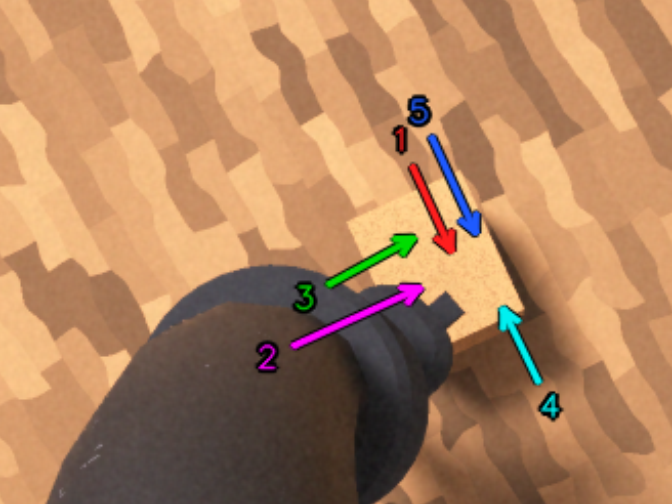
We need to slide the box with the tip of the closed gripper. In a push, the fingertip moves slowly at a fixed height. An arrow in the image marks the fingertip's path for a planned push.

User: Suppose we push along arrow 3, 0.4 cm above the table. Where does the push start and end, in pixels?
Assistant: From (329, 284) to (413, 238)

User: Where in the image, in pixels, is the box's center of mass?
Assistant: (440, 276)

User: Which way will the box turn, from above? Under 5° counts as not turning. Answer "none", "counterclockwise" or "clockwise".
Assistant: clockwise
